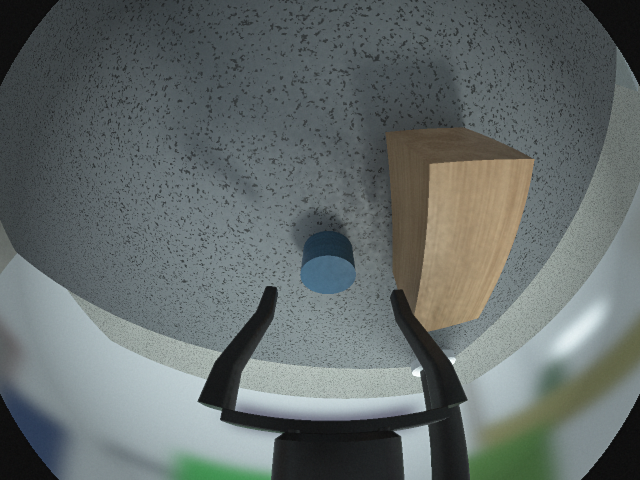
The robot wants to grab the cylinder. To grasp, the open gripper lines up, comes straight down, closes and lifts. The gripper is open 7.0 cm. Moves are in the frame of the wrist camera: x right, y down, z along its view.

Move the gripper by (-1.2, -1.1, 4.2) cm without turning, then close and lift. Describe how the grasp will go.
It's held firmly, and lifts cleanly.

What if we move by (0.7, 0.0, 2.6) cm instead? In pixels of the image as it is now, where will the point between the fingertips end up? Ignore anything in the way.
(342, 285)

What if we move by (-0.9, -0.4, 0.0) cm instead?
(320, 287)

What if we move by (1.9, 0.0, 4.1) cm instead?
(355, 281)

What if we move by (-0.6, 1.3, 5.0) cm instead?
(324, 294)
